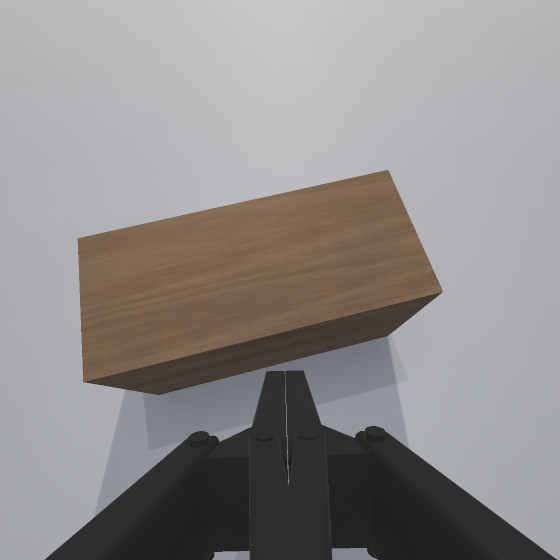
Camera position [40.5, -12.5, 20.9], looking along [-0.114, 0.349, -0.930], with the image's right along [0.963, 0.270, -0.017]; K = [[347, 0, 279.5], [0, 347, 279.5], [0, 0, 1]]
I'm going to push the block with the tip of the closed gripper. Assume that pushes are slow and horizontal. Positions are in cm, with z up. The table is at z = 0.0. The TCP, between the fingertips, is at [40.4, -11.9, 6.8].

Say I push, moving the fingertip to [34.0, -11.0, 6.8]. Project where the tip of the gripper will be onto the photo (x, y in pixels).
[143, 333]

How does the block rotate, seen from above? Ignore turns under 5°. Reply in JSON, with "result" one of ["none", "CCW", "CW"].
{"result": "CW"}

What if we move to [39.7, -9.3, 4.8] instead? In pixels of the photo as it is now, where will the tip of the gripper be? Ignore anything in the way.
[286, 340]

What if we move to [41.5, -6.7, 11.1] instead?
[362, 237]
